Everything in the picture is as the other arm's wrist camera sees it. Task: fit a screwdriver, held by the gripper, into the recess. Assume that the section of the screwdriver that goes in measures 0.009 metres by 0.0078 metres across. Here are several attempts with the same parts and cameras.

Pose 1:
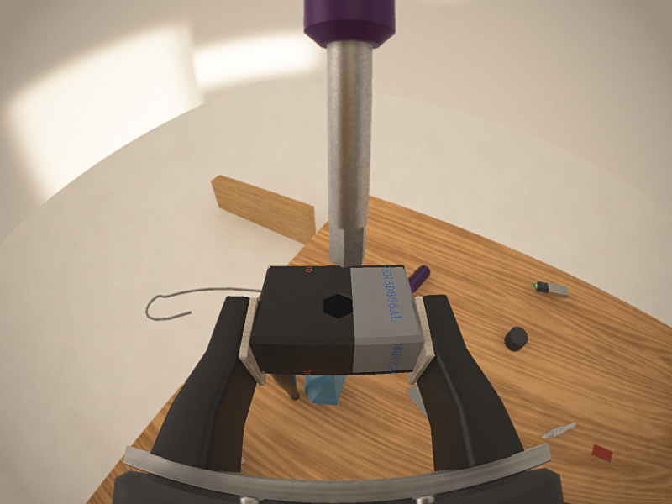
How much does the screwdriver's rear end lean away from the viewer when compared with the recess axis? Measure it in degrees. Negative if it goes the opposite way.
8

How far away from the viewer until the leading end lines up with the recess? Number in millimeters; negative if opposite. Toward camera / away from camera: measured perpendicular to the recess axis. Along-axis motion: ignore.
1.1
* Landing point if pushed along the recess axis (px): (346, 307)
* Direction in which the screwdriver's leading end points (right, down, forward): [0.00, 0.87, 0.48]

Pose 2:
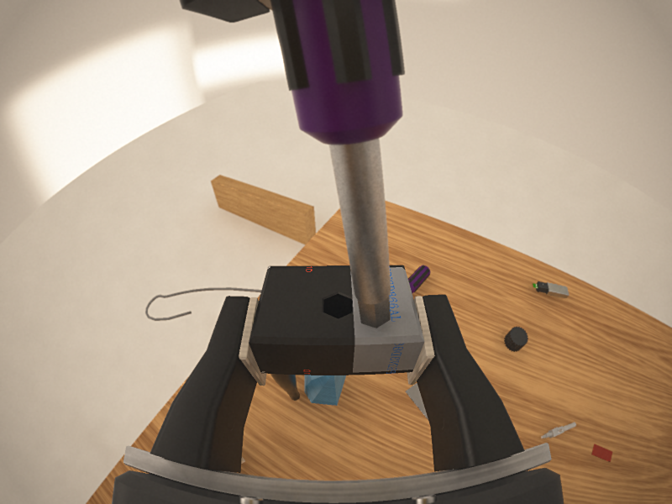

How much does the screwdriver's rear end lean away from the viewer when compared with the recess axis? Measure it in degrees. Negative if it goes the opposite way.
-1

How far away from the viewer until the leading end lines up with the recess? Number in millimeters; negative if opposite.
4.1
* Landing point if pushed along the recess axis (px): (374, 318)
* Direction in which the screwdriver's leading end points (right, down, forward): [0.16, 0.79, 0.60]

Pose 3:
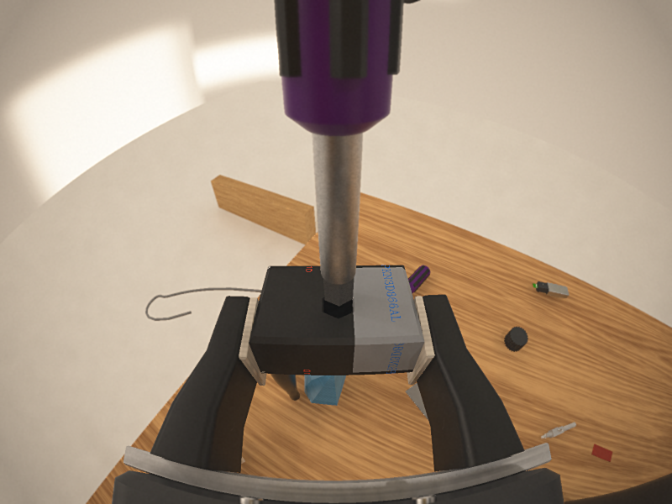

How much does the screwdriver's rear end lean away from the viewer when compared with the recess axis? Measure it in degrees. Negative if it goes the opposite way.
-8

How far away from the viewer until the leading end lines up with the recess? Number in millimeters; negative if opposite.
-1.8
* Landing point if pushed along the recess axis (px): (338, 300)
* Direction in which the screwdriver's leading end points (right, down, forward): [0.01, 0.71, 0.71]

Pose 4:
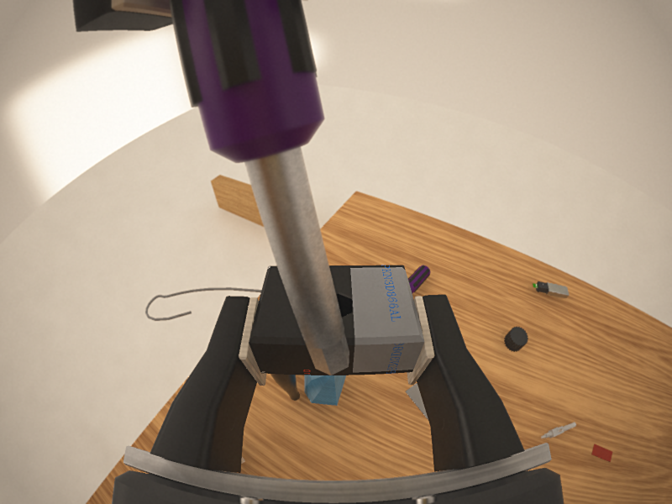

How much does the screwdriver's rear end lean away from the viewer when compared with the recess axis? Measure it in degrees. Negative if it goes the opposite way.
8

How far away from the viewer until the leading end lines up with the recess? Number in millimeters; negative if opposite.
19.5
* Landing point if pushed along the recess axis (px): (333, 363)
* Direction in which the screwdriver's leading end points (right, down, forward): [0.19, 0.86, 0.48]

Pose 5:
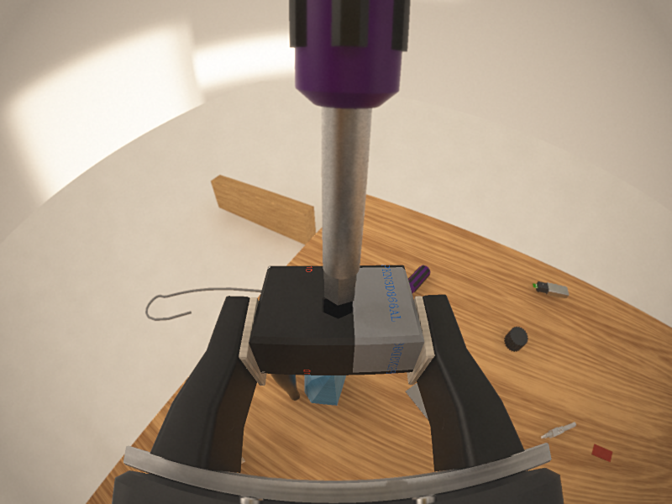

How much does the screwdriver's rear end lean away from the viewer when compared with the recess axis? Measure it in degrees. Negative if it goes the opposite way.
-2

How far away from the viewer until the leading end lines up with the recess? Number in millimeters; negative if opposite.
1.3
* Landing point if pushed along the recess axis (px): (340, 308)
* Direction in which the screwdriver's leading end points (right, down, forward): [-0.02, 0.77, 0.63]

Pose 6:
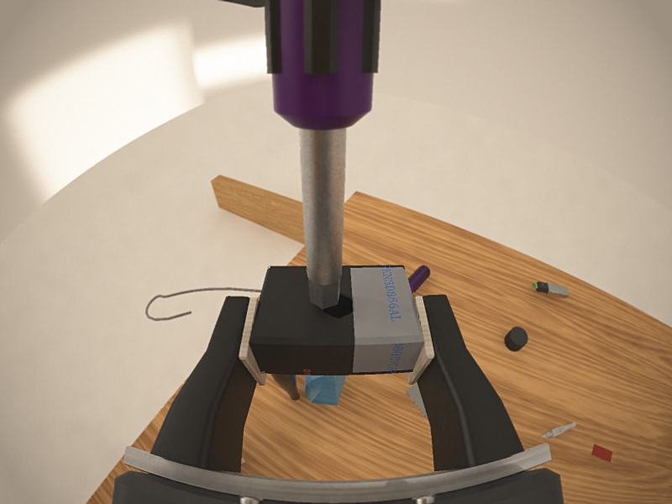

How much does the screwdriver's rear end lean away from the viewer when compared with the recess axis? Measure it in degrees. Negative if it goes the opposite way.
-2

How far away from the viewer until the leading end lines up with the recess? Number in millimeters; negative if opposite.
-1.1
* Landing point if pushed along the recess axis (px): (325, 302)
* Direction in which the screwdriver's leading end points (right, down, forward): [-0.01, 0.77, 0.63]

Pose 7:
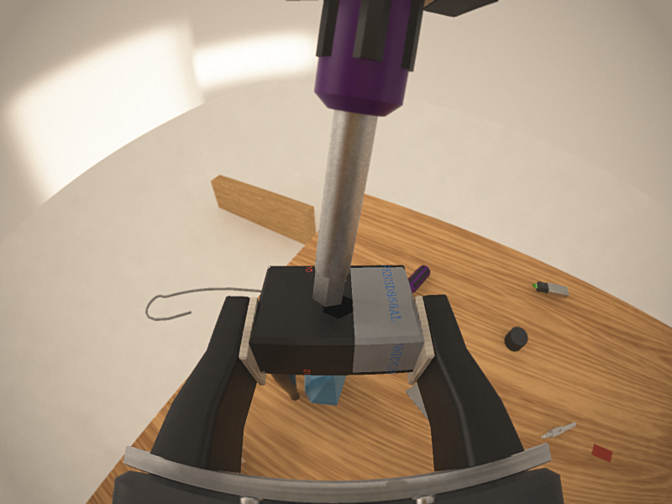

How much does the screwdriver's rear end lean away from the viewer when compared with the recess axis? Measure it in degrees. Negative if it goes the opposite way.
5

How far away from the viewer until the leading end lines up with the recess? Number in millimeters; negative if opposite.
0.5
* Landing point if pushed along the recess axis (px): (328, 306)
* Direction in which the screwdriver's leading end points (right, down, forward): [-0.13, 0.84, 0.52]

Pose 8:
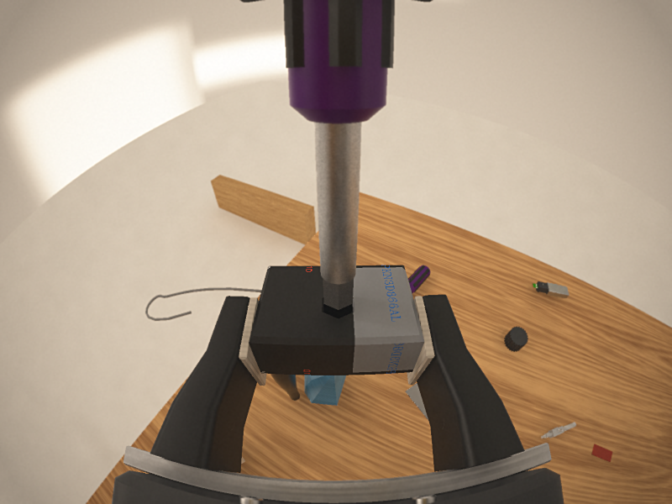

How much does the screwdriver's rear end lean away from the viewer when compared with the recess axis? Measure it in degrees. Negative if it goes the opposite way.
0

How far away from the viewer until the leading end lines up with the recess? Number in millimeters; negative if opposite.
0.0
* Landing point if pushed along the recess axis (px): (338, 304)
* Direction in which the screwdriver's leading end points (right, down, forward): [0.01, 0.80, 0.60]
